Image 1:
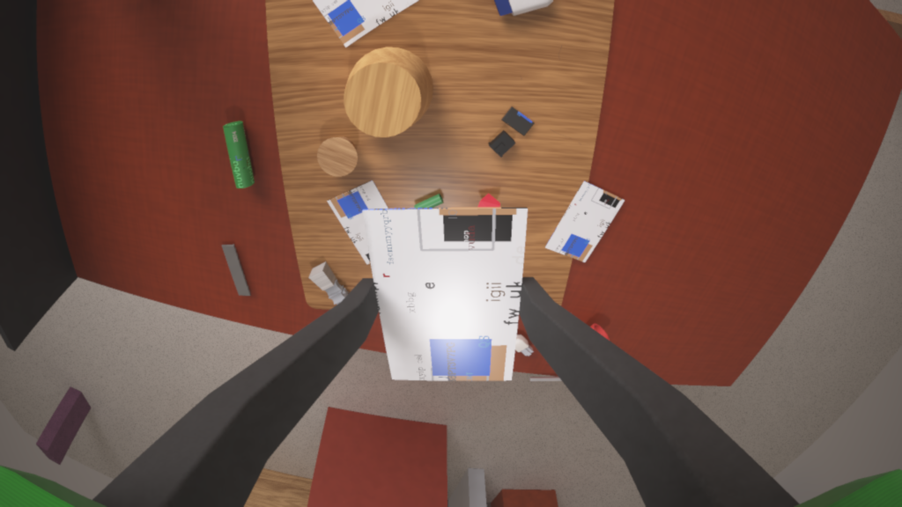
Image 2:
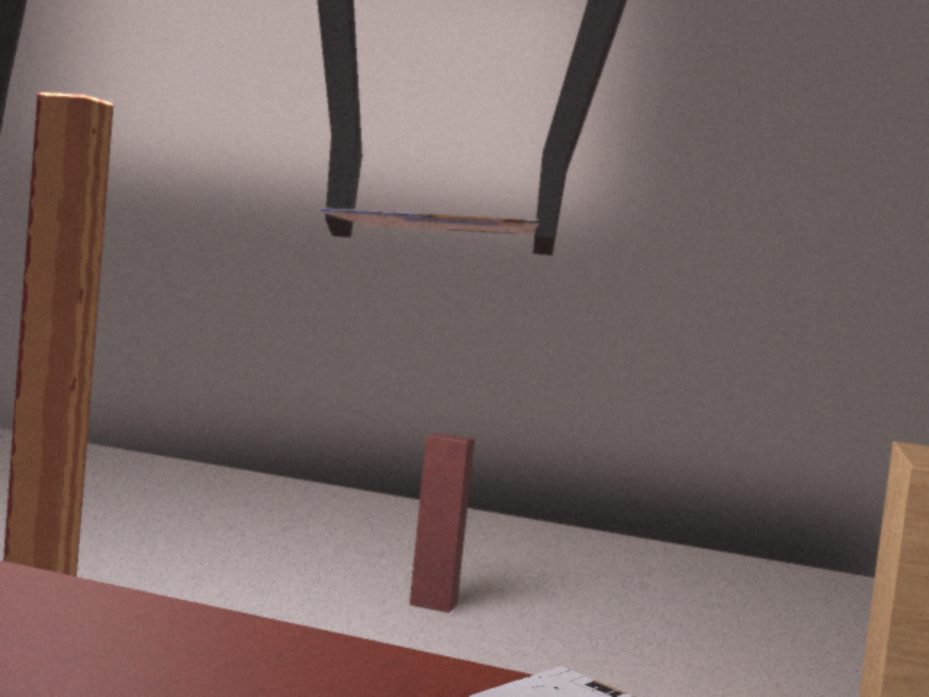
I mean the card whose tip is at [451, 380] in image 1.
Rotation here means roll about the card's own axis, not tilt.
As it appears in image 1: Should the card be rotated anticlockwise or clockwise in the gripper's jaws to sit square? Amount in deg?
Anticlockwise, 2°
